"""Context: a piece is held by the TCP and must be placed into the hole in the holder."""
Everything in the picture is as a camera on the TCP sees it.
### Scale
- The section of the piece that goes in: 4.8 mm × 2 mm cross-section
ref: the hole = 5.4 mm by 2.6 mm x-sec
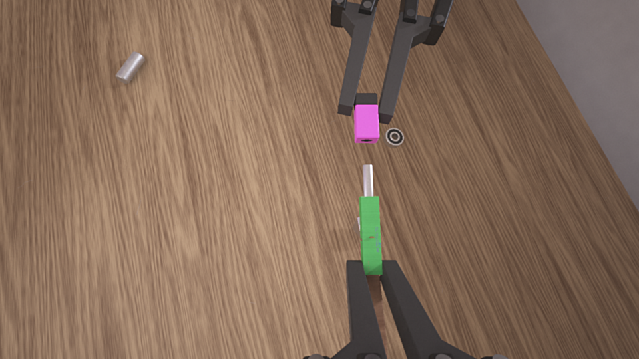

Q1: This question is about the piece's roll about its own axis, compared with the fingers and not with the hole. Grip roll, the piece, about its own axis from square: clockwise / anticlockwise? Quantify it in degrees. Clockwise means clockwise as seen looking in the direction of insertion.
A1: Hard to tell from this view: somewhere between 37.0° clockwise and 11.0° anticlockwise. A closer look or another angle would help.
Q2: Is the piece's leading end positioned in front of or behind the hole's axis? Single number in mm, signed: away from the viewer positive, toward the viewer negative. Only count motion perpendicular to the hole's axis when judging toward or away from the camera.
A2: 3.0
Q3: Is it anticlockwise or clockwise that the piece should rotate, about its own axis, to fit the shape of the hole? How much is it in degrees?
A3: Hard to tell from this view: probably between 27.0° clockwise and 21.0° anticlockwise. A closer look or another angle would help.
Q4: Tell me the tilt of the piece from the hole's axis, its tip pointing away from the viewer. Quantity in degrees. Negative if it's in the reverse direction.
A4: -3.9
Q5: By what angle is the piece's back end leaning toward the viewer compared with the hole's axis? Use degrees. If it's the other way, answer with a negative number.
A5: -3.9
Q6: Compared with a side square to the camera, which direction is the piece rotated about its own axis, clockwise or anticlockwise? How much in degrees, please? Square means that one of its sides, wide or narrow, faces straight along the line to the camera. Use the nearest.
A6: Can't tell exactly from this view: probably between 44.0° clockwise and 3.0° anticlockwise. A closer look or another angle would help.
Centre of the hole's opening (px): [366, 140]
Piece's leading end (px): [367, 164]
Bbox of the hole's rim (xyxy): [361, 139, 372, 141]
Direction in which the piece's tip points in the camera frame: [-0.01, -0.99, 0.17]
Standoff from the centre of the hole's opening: 11.7 mm
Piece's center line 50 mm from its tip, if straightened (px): [370, 271]
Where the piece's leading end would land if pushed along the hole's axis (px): [366, 142]
